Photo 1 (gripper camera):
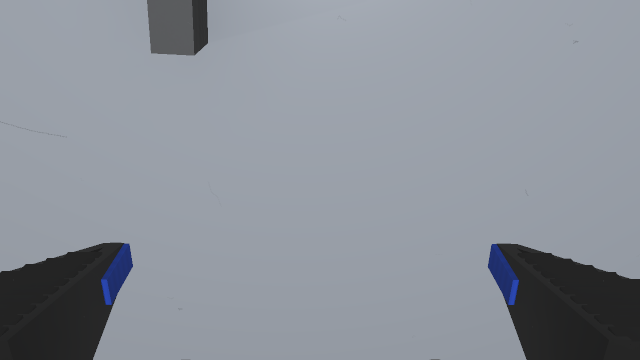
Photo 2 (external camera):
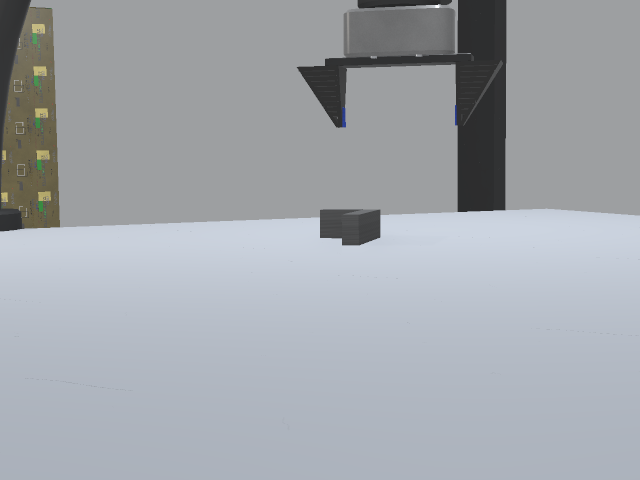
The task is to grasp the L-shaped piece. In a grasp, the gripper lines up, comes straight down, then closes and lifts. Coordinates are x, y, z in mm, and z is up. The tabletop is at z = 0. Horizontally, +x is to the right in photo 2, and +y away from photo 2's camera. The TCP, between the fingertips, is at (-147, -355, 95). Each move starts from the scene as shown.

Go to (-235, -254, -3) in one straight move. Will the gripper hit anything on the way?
Yes

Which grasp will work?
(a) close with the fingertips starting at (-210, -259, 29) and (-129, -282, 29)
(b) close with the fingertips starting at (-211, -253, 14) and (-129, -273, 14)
(b)

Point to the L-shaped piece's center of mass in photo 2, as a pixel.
(355, 225)
